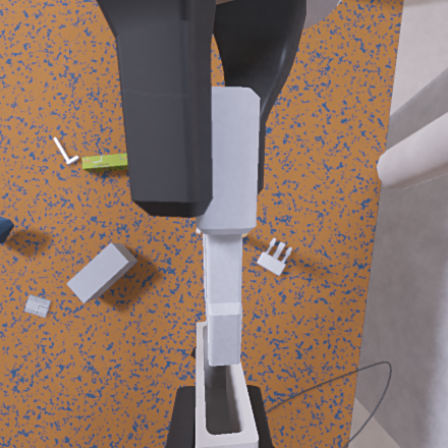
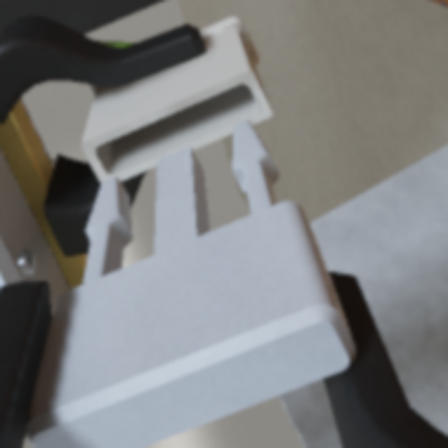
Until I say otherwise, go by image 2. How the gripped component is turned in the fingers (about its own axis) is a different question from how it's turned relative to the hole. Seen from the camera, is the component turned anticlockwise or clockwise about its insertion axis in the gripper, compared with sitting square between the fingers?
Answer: Anticlockwise

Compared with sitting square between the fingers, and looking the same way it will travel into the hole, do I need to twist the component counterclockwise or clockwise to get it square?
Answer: clockwise

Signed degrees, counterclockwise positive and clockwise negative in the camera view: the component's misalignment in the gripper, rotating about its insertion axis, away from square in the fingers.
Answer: 24°

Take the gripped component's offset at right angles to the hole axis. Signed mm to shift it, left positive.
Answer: 0.6 mm

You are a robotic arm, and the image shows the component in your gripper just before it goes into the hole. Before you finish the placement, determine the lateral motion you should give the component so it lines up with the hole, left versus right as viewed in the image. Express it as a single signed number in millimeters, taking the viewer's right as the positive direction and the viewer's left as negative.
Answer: -0.6 mm

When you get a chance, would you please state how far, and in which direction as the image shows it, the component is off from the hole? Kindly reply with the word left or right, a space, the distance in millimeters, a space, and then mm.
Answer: right 0.6 mm
